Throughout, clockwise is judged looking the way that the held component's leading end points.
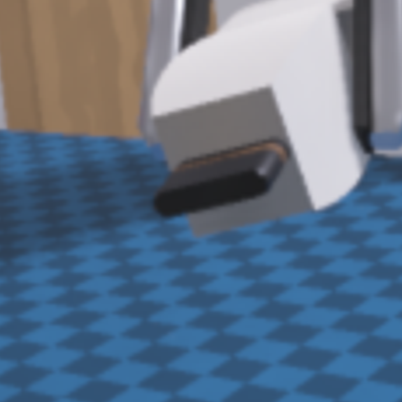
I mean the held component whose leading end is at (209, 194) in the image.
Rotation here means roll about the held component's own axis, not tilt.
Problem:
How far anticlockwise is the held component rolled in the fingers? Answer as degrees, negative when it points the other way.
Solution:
-12
